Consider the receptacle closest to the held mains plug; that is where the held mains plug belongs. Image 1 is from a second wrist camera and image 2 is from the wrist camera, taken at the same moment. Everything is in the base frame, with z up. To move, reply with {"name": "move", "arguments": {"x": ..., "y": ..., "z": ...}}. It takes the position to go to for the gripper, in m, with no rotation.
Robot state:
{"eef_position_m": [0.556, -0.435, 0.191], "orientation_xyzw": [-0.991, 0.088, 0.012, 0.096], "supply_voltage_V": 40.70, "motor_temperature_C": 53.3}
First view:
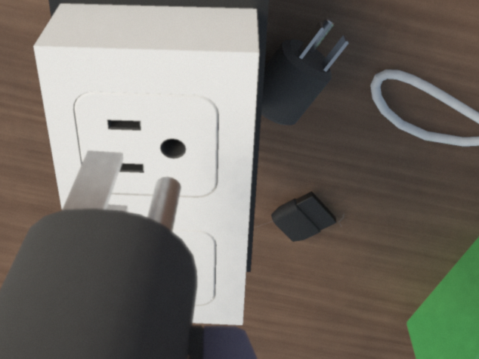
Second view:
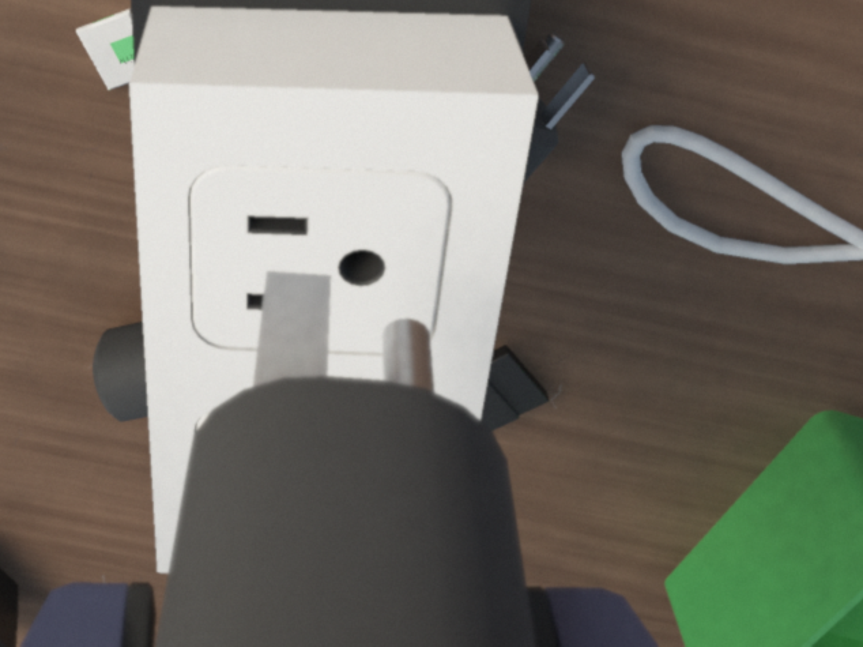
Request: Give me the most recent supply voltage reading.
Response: 40.70 V
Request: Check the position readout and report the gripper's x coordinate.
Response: 0.556
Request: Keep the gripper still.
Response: {"name": "move", "arguments": {"x": 0.556, "y": -0.435, "z": 0.191}}
